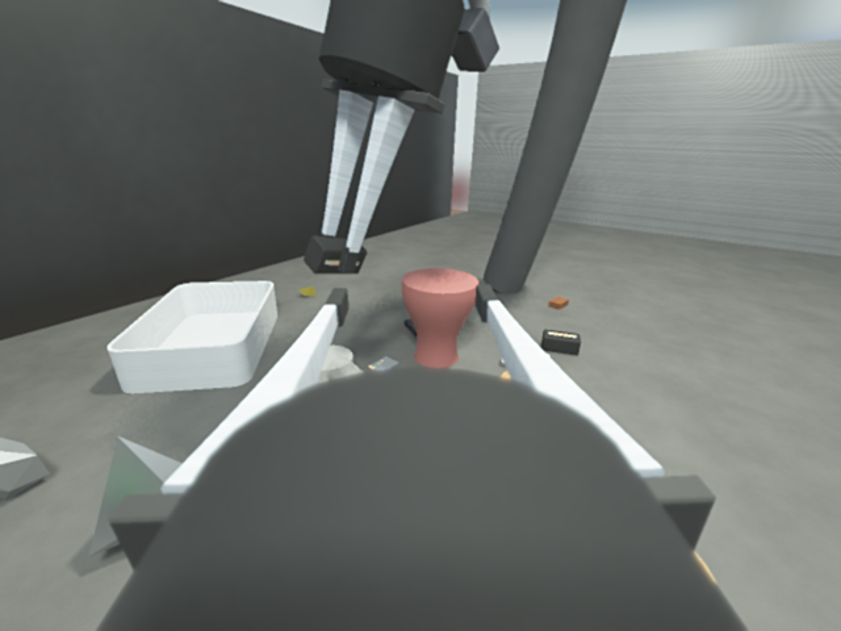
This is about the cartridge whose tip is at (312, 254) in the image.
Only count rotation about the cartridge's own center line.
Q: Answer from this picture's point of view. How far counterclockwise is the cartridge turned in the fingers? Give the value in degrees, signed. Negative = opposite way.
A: -13
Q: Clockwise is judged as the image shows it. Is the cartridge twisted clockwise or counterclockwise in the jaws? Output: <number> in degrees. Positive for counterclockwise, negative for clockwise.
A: -13
